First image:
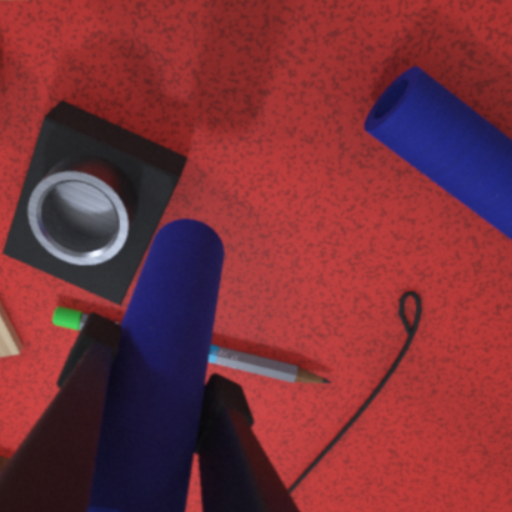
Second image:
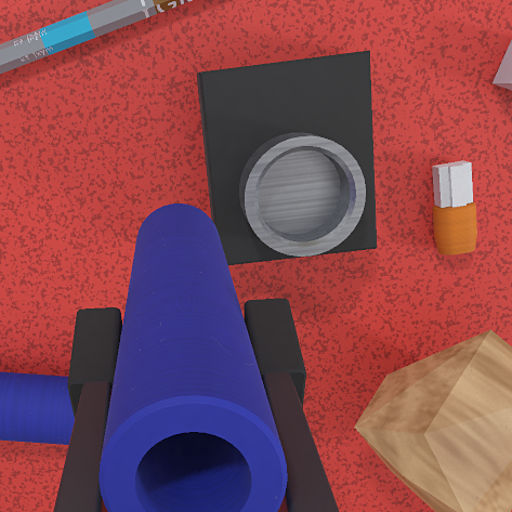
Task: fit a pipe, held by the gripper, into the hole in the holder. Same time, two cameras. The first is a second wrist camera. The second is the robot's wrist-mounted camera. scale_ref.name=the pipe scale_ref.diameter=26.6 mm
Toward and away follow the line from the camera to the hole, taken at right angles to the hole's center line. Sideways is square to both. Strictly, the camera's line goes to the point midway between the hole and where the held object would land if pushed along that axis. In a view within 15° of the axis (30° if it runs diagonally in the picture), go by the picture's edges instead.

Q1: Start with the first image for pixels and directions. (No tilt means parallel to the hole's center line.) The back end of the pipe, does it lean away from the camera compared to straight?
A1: No
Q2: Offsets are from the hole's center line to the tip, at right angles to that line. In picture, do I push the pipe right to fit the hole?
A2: No
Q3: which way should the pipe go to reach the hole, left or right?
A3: left
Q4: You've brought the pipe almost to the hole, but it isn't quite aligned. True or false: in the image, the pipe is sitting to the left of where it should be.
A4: False
